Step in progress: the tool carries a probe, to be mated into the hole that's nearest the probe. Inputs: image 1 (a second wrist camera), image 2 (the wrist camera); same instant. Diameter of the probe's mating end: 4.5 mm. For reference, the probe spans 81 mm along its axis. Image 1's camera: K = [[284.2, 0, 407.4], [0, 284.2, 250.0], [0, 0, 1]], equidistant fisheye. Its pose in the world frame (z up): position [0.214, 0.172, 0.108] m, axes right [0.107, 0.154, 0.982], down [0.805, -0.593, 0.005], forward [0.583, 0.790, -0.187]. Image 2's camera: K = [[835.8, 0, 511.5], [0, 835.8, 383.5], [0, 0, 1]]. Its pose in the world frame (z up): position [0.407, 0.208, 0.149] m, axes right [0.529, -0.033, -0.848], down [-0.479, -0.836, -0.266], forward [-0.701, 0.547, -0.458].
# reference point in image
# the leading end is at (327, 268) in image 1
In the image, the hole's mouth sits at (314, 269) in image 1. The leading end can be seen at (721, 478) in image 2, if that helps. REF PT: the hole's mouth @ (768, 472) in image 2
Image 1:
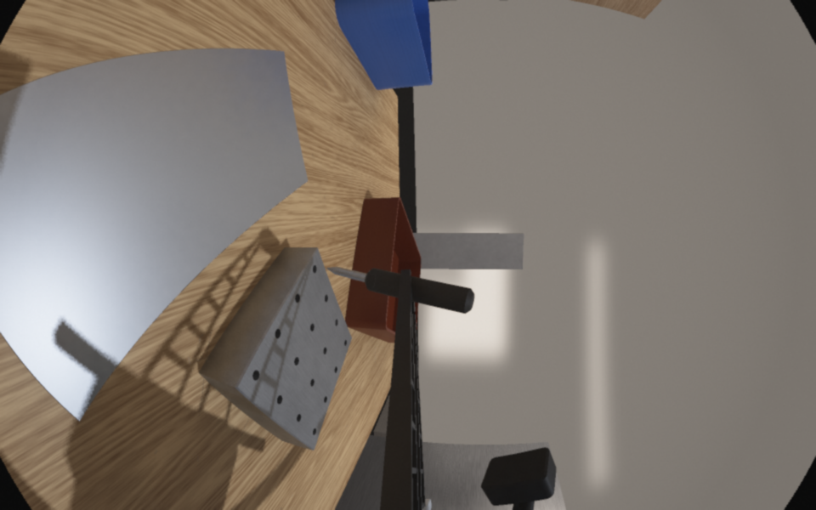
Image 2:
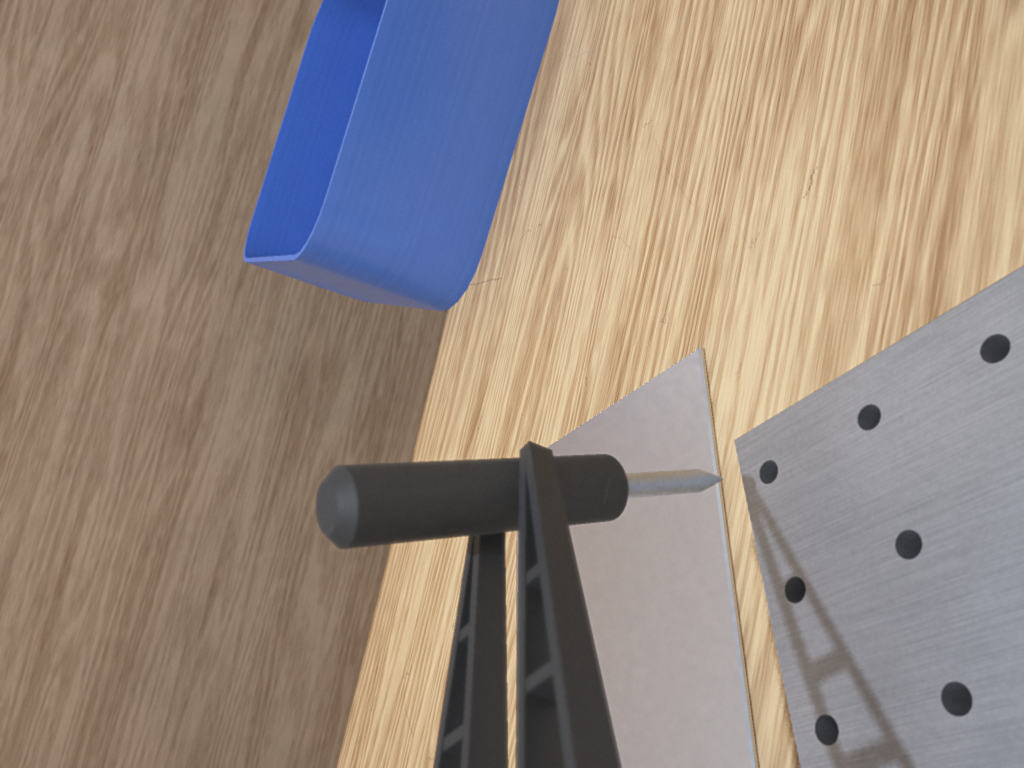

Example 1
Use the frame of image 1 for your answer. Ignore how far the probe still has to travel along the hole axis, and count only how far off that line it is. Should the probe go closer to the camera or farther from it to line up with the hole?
Farther
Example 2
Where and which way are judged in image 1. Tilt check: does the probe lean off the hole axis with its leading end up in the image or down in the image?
up
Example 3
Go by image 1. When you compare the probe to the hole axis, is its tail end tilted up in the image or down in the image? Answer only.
down
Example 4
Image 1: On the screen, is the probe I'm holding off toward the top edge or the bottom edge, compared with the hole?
top
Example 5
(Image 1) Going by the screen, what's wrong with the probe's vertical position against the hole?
It's high
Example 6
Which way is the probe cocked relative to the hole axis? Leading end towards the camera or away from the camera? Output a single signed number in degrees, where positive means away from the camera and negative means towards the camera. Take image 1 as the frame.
13
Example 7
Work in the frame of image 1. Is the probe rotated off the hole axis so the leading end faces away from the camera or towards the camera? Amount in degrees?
13° away
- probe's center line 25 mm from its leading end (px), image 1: (363, 277)
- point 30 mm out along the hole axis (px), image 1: (362, 270)
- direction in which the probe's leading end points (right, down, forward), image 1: [-0.90, -0.16, 0.41]
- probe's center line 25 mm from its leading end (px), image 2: (626, 485)
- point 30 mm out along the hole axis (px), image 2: (651, 436)
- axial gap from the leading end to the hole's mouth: 10 mm
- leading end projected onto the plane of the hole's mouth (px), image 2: (759, 489)
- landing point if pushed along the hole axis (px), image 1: (311, 267)
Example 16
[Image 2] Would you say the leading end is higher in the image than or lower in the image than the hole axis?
lower
